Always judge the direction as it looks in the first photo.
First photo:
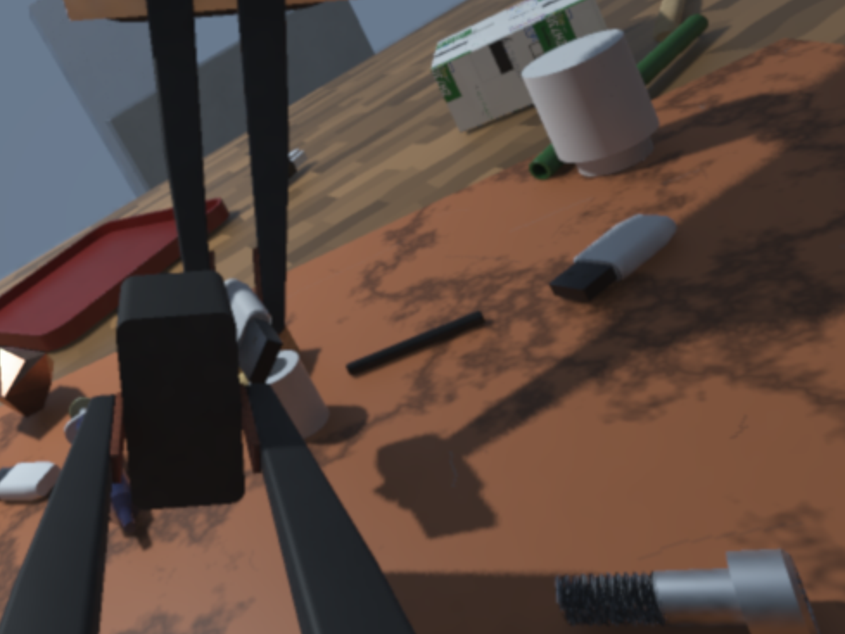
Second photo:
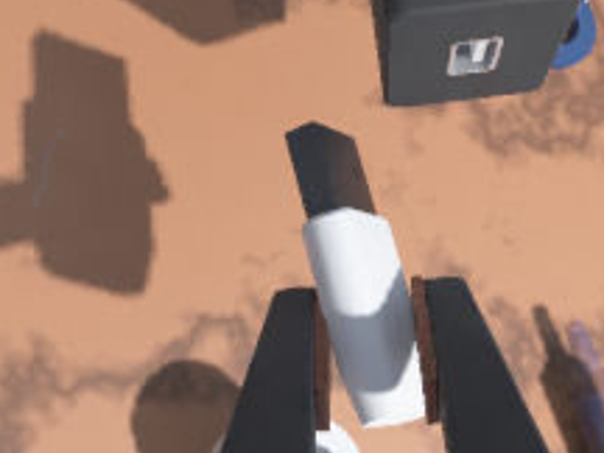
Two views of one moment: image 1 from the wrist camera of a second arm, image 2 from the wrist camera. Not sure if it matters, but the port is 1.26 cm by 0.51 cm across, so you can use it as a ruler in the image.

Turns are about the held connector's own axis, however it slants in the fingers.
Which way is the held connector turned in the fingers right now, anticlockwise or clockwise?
Clockwise
